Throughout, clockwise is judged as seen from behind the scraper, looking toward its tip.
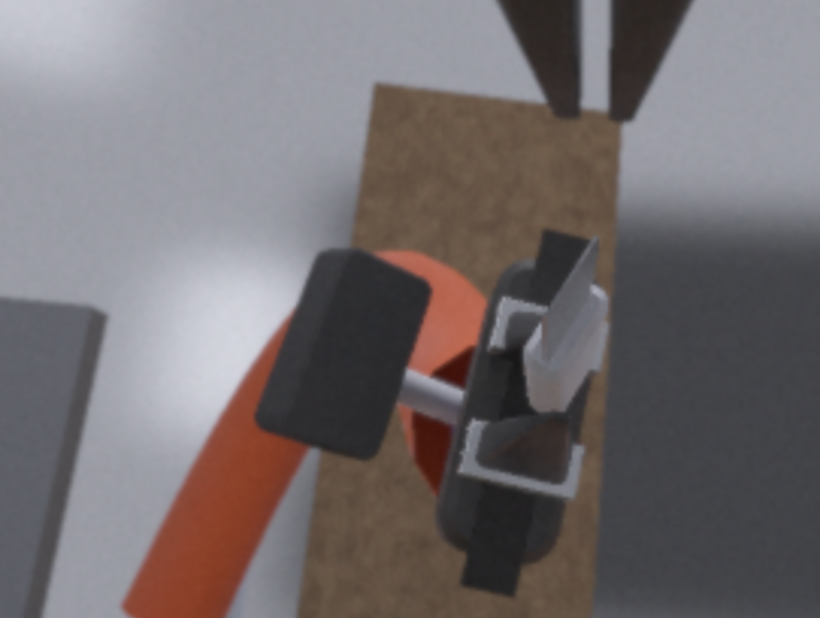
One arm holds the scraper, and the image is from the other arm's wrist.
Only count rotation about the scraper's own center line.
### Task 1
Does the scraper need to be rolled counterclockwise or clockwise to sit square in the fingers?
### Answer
Clockwise
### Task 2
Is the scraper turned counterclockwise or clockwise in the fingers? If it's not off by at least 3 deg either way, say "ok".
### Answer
Counterclockwise
